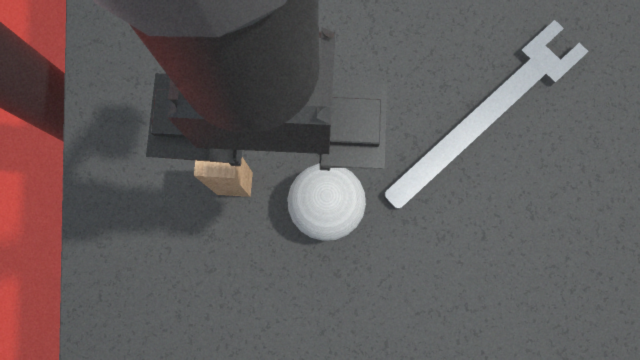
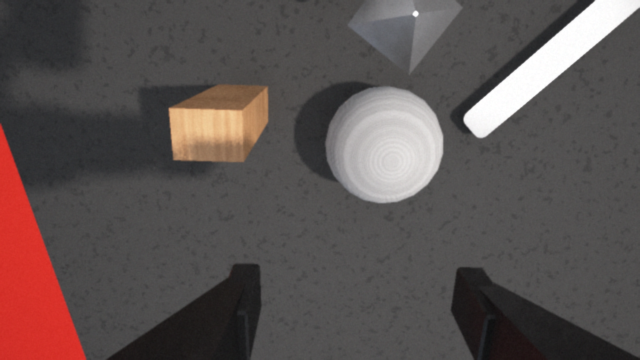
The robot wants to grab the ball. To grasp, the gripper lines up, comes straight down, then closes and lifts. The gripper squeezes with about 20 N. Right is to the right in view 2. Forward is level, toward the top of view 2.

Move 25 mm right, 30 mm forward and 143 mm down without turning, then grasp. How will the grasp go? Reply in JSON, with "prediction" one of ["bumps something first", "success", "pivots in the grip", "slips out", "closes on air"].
{"prediction": "slips out"}
